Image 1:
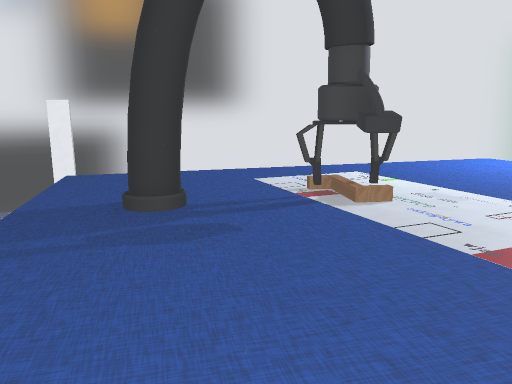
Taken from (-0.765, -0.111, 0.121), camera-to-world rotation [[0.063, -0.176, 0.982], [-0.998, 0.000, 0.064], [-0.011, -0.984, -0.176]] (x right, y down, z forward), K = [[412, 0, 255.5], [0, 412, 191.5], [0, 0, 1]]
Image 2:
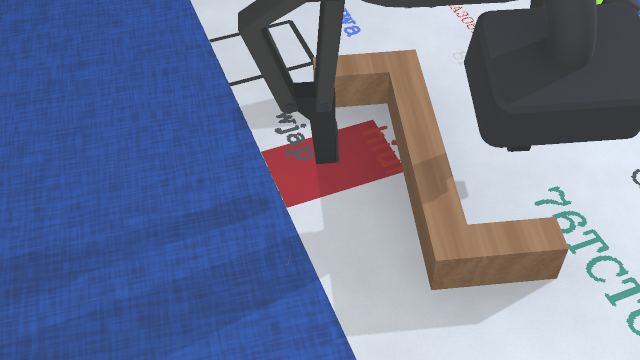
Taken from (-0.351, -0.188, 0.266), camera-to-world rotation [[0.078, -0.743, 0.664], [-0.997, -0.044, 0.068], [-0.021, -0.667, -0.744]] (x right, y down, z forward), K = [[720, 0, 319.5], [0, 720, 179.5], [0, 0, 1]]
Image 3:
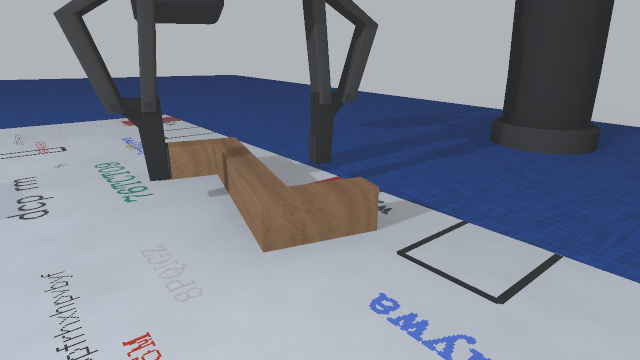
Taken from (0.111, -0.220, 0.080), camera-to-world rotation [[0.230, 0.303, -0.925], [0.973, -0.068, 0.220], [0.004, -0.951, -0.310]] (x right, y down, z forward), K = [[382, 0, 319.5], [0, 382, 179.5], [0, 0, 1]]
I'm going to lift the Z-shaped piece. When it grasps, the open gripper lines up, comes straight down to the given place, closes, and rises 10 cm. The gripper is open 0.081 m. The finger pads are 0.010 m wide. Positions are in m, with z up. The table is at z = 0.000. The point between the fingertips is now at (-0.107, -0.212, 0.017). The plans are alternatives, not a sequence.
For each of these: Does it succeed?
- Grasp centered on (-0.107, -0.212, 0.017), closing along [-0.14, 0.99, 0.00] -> Yes
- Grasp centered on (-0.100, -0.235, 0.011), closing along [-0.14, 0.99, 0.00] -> Yes
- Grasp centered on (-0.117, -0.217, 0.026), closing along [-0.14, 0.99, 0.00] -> No
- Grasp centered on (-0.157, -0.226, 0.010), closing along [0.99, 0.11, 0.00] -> No
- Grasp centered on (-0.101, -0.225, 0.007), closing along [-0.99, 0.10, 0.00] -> No
